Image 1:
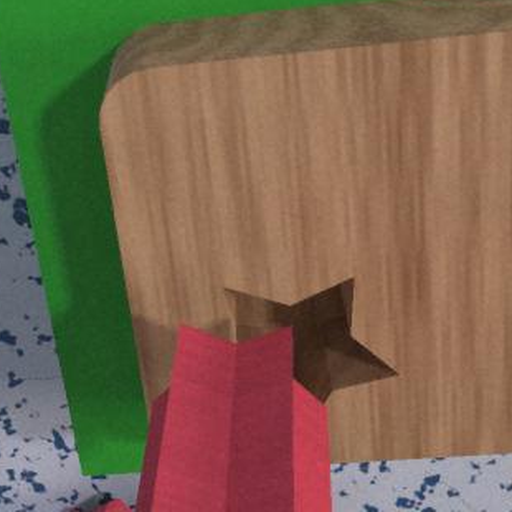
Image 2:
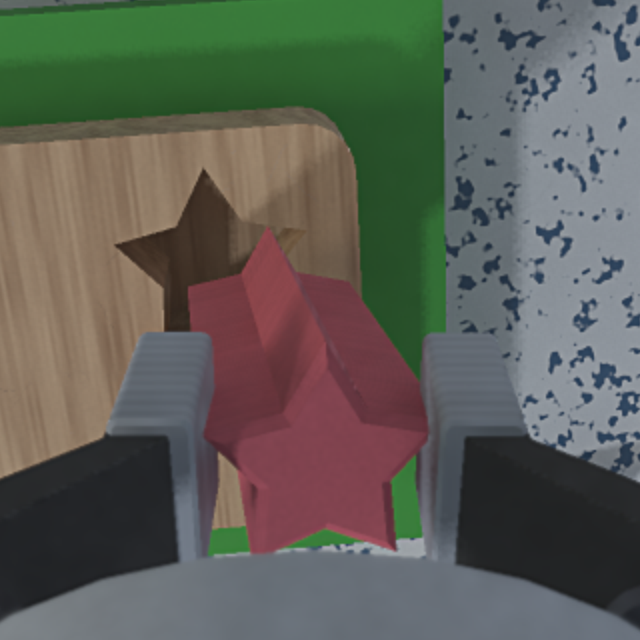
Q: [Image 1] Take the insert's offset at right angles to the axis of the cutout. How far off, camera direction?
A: 4.2 mm too close to the camera.

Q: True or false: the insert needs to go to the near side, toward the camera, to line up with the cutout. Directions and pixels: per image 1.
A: False

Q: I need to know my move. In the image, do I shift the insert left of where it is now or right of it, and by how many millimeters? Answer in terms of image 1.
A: Right of it, 8.7 mm

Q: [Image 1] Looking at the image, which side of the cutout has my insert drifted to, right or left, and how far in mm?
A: Left, 8.7 mm

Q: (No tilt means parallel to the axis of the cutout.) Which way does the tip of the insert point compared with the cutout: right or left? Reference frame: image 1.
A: Right

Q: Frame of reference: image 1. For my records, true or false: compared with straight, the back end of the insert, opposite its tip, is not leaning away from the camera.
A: False

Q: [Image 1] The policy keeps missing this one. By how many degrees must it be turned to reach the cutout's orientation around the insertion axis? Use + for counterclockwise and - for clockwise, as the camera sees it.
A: 4°

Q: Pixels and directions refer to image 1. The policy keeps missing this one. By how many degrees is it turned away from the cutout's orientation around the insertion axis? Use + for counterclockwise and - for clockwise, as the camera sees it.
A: -4°
